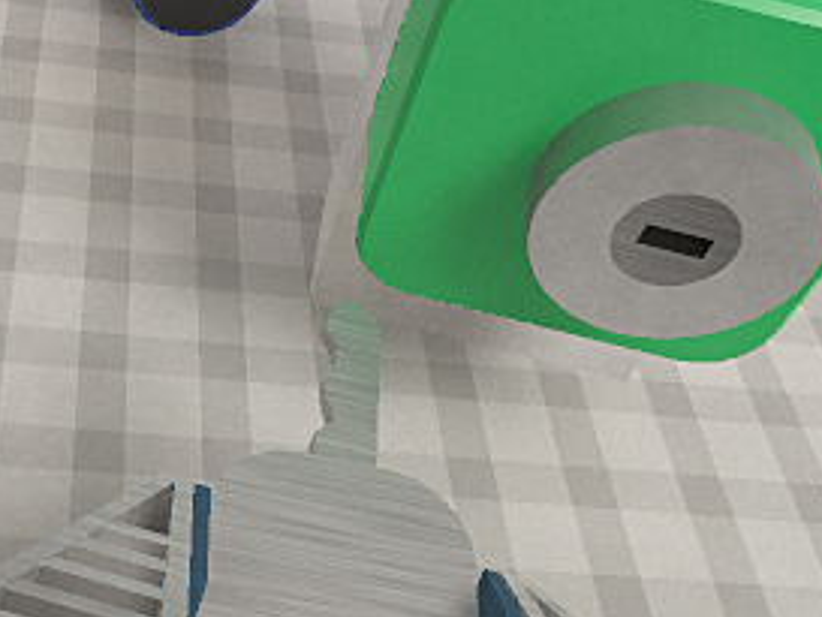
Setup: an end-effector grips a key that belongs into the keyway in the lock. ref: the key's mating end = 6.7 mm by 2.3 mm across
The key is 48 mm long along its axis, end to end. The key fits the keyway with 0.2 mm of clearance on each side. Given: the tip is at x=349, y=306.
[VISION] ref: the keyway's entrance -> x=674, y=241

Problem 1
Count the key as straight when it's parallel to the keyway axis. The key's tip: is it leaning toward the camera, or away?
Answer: toward
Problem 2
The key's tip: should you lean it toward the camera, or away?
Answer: away
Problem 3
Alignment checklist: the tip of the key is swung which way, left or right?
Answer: left
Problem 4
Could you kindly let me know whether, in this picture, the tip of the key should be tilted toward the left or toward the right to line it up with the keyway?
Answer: The tip should be tilted toward the right.
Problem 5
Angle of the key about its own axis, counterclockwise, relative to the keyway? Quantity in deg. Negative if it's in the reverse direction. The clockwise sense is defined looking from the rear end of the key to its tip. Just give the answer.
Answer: -4
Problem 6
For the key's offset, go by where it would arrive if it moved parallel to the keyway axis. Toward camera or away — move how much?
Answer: 7.2 mm toward the camera.
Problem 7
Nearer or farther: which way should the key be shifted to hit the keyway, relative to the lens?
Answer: Nearer
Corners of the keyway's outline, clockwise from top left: x=646, y=223, x=714, y=240, x=702, y=259, x=635, y=242
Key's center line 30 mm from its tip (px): x=337, y=549
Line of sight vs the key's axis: 52°
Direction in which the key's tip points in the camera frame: [0.12, -0.79, 0.60]
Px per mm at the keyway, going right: 10.5
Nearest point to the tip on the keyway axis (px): x=677, y=259
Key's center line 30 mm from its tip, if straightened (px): x=318, y=529
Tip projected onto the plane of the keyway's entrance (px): x=351, y=289
